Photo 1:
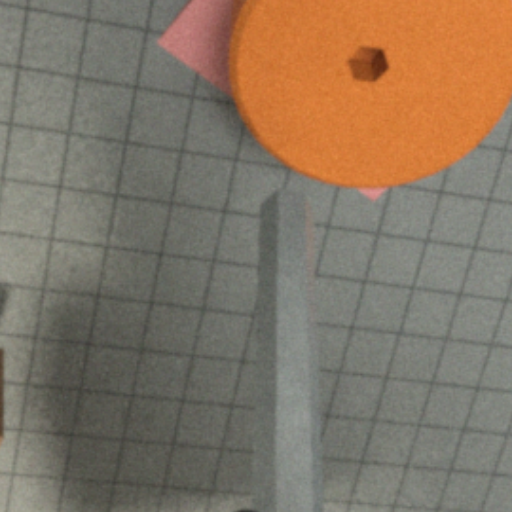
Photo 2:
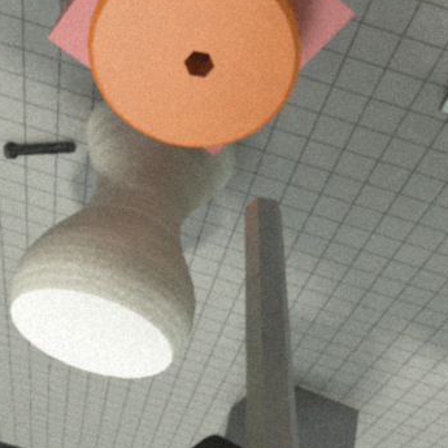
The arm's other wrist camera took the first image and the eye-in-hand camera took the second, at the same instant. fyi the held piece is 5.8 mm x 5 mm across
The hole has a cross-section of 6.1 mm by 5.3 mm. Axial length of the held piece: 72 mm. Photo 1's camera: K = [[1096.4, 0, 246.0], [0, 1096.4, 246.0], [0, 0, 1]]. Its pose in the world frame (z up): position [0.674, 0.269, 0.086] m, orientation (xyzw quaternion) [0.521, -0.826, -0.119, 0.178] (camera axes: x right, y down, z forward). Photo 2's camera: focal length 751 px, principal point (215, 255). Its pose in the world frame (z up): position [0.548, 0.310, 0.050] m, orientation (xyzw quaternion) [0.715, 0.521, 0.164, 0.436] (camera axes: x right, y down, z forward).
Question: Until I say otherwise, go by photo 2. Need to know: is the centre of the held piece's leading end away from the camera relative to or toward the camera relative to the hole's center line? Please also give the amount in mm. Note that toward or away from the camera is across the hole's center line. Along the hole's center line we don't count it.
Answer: 2.8 mm away
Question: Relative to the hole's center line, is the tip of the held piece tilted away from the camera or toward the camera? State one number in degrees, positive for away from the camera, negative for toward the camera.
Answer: 3
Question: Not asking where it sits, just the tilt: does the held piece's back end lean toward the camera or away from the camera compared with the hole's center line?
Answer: toward
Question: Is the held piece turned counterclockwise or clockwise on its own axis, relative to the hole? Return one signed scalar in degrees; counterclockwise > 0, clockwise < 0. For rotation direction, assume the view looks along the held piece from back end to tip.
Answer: -1
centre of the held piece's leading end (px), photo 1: (286, 207)
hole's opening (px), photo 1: (368, 64)
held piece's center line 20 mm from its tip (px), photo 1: (286, 335)
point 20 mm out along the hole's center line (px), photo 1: (380, 136)
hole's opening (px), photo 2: (199, 64)
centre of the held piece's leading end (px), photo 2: (263, 210)
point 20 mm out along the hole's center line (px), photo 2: (192, 118)
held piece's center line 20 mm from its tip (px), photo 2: (266, 296)
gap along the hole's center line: 40.9 mm
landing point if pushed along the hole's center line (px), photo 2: (262, 81)
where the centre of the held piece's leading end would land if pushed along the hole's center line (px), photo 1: (280, 42)
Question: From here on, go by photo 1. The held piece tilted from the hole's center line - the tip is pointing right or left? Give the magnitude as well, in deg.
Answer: 1° right
